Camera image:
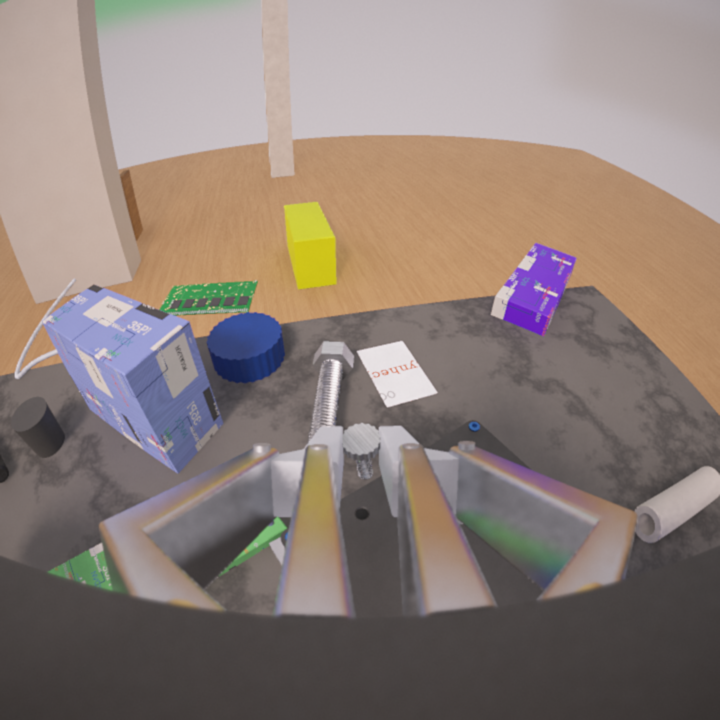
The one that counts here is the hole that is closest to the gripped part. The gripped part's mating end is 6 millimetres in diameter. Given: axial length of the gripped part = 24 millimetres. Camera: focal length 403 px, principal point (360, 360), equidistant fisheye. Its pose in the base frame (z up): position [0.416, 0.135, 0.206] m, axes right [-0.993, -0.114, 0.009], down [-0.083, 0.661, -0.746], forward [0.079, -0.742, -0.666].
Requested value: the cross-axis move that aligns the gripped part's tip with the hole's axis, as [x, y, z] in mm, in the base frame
[0.8, 0.1, 0.0]

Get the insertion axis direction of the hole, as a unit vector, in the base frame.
[0.00, 0.00, -1.00]

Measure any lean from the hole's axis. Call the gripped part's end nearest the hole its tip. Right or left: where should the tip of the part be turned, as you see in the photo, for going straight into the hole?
left

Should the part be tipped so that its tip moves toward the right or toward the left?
Its tip should move toward the left.

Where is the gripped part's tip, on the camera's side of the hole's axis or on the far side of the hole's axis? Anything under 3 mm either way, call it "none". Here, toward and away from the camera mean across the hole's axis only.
none
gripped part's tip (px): (365, 473)
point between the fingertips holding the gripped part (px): (361, 446)
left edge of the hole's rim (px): (355, 513)
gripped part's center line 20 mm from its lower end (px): (361, 444)
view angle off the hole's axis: 26 degrees
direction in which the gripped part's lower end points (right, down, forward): [0.08, 0.74, 0.66]
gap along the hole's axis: 3.66 cm
